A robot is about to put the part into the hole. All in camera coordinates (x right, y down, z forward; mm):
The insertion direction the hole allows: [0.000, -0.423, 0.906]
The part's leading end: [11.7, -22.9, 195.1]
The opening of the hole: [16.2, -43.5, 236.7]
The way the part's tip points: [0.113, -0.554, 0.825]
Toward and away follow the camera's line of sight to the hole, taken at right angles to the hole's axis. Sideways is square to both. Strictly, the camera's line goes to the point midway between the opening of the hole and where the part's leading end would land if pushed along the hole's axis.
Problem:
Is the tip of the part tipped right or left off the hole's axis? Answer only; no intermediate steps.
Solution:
right
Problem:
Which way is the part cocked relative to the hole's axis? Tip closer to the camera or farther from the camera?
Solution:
closer
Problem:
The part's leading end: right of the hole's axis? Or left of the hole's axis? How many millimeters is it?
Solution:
4.7 mm left
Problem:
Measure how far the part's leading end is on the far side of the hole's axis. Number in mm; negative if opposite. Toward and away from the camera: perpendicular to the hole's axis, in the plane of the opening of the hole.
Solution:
+0.1
